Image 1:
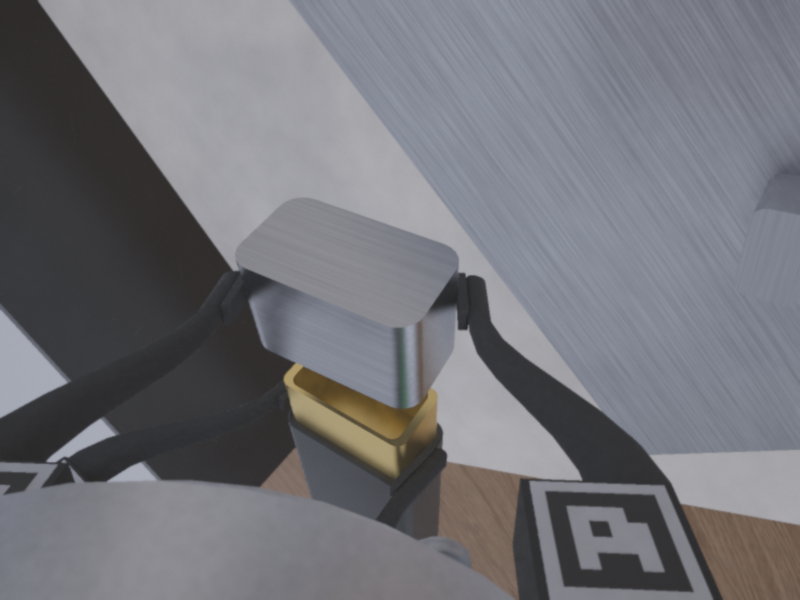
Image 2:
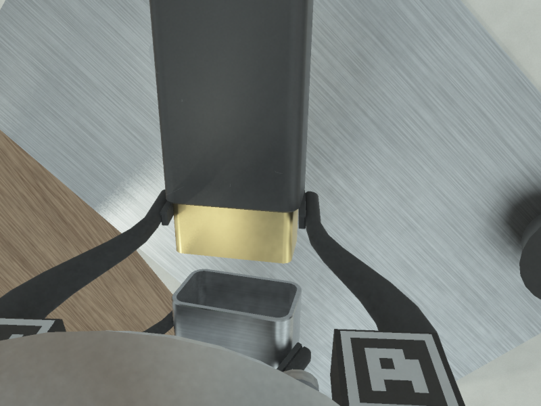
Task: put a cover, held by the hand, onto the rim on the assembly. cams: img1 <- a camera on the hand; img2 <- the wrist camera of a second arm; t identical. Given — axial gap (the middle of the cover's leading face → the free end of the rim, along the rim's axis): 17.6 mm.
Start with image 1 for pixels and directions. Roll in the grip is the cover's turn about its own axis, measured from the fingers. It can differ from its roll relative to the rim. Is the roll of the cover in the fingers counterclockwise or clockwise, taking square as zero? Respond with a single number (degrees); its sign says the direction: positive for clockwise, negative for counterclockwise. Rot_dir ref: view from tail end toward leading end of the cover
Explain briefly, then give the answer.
Across its leading end, its midline runs from (282, 308) to (438, 375)
Square in the fingers, that would run from (266, 338) to (448, 342)
So it's rolled about 26° clockwise
=> 26
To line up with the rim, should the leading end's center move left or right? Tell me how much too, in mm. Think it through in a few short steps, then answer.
Leading end at (356, 340), rim at (359, 387)
Gap along the axis ≈ 17.6 mm
Pushed straight on, it lands at (362, 386)
Its miss has a component of 2.6 px right
Scale that way ≈ 4.24 px/mm
Offset = 2.6 / 4.24 = 0.6 mm
=> Left, 0.6 mm
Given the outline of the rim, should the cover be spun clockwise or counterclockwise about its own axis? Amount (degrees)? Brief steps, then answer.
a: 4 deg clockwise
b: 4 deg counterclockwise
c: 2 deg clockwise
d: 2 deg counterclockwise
Across its leading end, its midline runs from (282, 308) to (438, 375)
Matched to the rim, that would run from (286, 304) to (435, 380)
So it's rolled about 4° counterclockwise
=> a
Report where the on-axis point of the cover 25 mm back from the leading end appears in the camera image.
(345, 256)
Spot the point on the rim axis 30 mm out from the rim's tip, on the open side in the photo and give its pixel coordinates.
(348, 301)
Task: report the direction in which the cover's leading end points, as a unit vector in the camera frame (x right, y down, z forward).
[0.03, 0.67, 0.74]
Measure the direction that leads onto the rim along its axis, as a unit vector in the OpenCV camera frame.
[0.03, 0.68, 0.74]
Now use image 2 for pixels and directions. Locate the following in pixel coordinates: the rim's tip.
(238, 244)
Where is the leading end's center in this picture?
(237, 292)
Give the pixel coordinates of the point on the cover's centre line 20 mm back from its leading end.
(238, 342)
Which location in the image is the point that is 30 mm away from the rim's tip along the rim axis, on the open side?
(239, 324)
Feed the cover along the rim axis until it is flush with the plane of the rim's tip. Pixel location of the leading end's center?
(237, 243)
